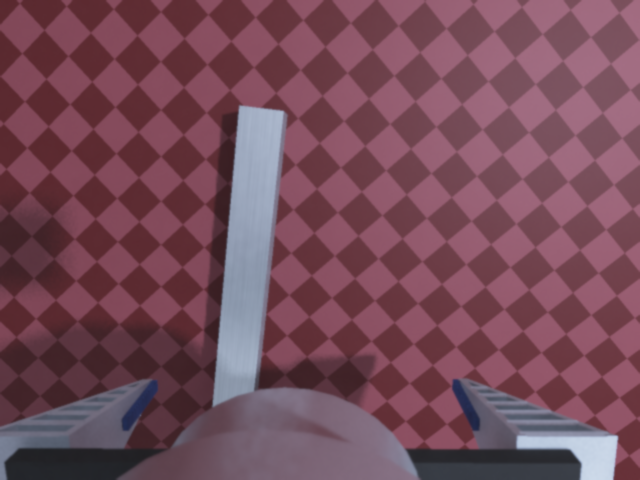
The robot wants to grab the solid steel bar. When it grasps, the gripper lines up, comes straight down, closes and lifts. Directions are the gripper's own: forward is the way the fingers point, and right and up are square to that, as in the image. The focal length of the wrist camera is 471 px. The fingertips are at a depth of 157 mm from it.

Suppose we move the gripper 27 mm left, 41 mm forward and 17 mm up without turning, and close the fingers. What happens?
It's held firmly, and lifts cleanly.

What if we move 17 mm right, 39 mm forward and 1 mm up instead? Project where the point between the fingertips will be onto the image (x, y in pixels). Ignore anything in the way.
(349, 335)

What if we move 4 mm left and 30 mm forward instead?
(299, 347)

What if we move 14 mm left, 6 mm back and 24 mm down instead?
(260, 461)

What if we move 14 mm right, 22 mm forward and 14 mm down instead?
(343, 389)

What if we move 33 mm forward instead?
(308, 344)

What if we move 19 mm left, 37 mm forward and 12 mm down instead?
(262, 368)

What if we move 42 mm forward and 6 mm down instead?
(309, 349)

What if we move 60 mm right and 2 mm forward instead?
(481, 380)
